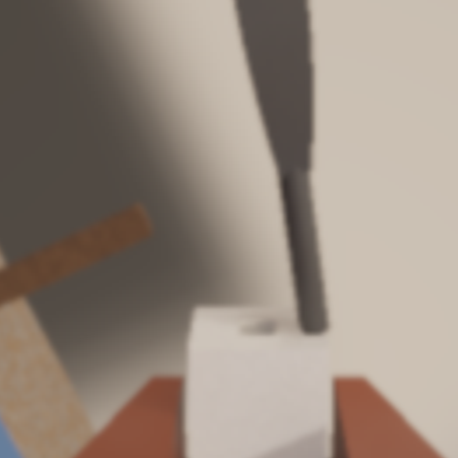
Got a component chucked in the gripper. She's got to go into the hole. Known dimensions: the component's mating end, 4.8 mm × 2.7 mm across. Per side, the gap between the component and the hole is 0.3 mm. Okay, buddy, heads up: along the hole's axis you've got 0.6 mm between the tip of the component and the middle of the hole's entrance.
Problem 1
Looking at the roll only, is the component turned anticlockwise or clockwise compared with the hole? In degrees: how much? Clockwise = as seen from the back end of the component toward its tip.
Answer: Can't tell exactly from this view: probably between 11 deg clockwise and 20 deg anticlockwise. A closer look or another angle would help.
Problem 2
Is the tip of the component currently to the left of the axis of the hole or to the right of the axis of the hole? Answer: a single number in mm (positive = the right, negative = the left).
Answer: +5.0
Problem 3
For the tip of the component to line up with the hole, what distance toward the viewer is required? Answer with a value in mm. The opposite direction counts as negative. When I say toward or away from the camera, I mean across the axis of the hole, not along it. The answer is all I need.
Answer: -1.3
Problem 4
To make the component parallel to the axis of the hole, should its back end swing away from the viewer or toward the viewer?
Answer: away
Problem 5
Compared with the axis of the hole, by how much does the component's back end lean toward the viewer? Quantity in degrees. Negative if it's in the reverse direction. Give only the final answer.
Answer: +10
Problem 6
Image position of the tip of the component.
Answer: (314, 325)
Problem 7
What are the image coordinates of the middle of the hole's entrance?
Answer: (258, 327)
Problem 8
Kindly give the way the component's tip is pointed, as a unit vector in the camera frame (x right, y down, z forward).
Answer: [0.14, 0.86, 0.48]
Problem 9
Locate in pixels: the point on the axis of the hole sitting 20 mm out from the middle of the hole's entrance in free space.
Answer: (258, 104)
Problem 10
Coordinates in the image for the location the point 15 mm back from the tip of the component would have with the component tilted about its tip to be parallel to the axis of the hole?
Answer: (316, 158)
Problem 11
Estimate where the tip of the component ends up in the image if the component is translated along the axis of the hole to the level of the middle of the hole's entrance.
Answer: (313, 331)
